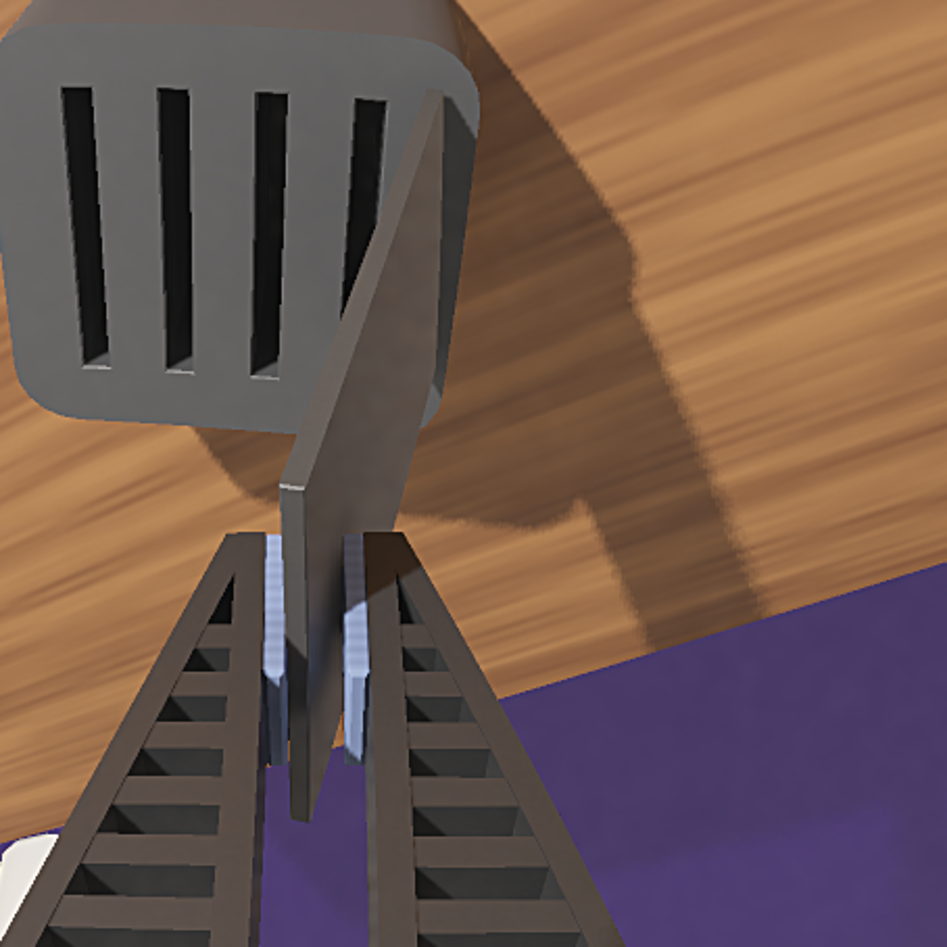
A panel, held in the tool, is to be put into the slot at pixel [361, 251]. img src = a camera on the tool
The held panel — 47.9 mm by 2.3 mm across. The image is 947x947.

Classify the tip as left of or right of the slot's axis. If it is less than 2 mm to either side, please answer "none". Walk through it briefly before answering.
Tip at x=433, y=235, slot at x=361, y=251
Gap along the axis ≈ 0.7 mm
Pushed straight in, it lands at x=433, y=233
Its miss has a component of 72.9 px right
Scale that way ≈ 6.63 px/mm
Offset = 72.9 / 6.63 = 11.0 mm
Answer: Right

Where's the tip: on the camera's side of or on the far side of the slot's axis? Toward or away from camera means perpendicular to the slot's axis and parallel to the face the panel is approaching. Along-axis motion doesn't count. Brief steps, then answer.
Tip at x=433, y=235, slot at x=361, y=251
Gap along the axis ≈ 0.7 mm
Pushed straight in, it lands at x=433, y=233
Its miss has a component of 17.6 px towards the camera
Scale that way ≈ 5.78 px/mm
Offset = 17.6 / 5.78 = 3.0 mm
Answer: Camera's side

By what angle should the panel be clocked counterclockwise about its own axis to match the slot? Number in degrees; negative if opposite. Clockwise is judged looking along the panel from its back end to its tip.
-4

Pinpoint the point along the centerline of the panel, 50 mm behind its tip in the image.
x=376, y=429

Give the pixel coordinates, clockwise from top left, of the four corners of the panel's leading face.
x=427, y=88, x=443, y=89, x=435, y=366, x=421, y=364

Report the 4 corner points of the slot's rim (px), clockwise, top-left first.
x=356, y=99, x=387, y=102, x=362, y=385, x=336, y=383
